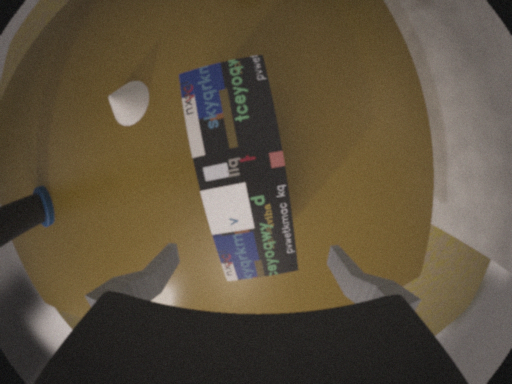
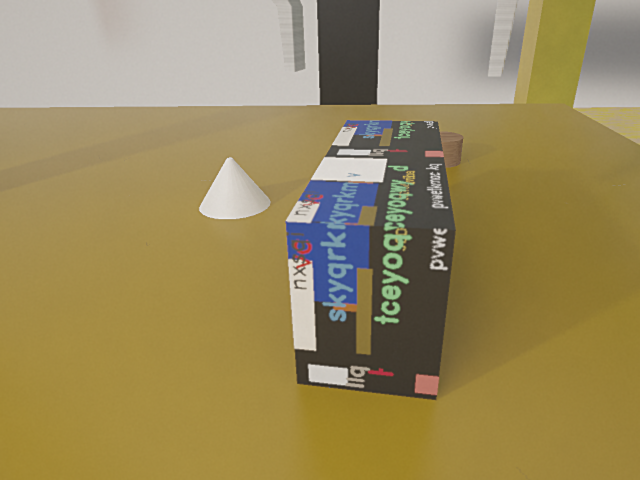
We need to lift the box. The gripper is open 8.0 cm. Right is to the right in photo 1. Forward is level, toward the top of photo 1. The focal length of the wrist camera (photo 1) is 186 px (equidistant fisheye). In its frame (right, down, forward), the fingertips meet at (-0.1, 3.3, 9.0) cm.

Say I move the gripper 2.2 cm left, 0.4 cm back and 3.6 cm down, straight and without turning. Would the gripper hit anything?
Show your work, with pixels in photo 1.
Path of the gripper's tip: (253, 257) to (222, 232)
Height above the table: 12.8 cm to 9.3 cm
Nothing is in the way.
Answer: No.
